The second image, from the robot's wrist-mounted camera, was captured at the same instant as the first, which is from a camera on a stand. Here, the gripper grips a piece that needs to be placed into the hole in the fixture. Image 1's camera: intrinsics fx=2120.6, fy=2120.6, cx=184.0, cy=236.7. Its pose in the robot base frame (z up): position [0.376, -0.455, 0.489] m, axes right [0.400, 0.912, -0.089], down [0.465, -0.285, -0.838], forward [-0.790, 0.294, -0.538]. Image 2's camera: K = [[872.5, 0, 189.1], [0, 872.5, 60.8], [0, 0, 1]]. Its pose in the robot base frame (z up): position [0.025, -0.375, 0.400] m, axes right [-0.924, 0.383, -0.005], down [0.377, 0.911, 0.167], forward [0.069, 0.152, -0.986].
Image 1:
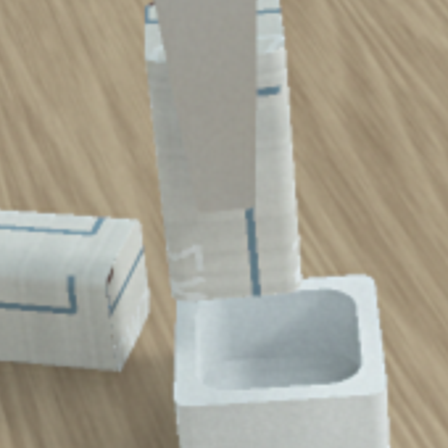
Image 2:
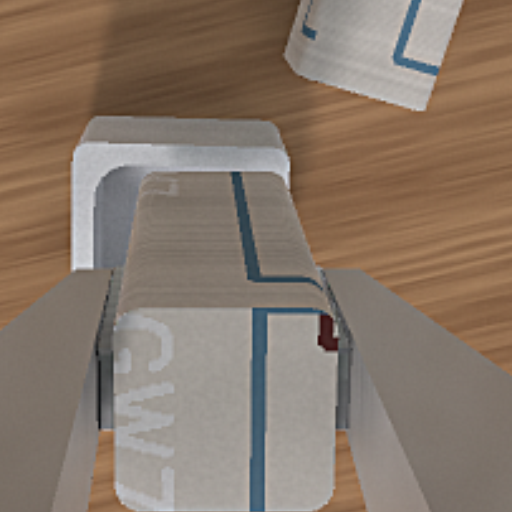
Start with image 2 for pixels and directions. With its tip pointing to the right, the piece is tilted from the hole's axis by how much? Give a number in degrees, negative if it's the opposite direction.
0
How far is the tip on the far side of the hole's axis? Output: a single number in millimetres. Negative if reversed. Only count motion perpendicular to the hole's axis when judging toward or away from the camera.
-7
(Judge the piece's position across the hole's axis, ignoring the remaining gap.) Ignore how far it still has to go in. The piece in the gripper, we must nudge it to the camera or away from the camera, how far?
Away from the camera, 7 mm.
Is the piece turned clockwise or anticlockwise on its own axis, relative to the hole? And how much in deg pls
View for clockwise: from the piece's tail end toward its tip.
anticlockwise, 2°
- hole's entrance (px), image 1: (277, 338)
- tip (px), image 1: (234, 262)
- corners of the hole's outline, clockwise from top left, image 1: (196, 297), (354, 286), (364, 381), (195, 392)
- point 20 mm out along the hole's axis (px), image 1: (271, 256)
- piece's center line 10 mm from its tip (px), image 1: (230, 220)
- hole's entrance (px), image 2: (178, 248)
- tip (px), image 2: (213, 241)
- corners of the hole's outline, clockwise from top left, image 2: (94, 164), (267, 169), (260, 330), (92, 325)
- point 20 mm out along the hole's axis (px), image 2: (176, 292)
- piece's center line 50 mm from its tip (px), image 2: (223, 395)
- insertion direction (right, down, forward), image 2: [0.01, -0.17, 0.99]
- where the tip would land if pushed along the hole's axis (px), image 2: (211, 212)
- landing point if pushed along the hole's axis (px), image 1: (240, 323)
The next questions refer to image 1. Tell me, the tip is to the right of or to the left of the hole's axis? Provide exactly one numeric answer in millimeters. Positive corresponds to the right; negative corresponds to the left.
-7
